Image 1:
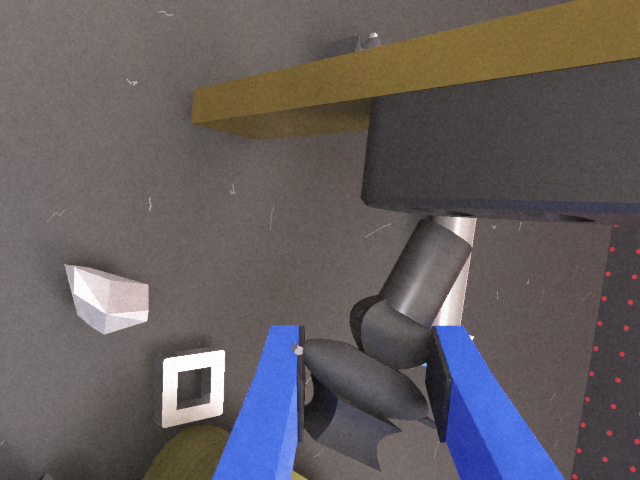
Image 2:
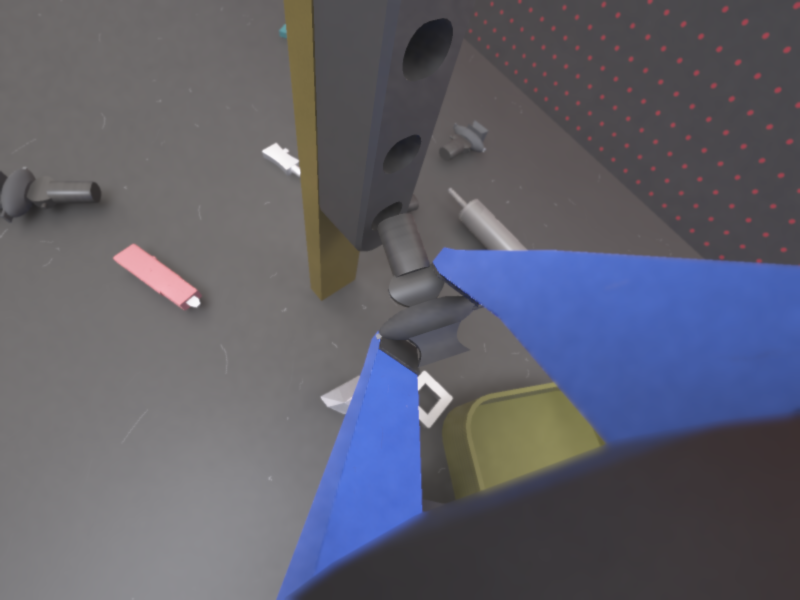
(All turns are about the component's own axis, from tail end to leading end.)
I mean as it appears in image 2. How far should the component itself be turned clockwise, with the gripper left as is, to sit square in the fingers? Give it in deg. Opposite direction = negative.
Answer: -24
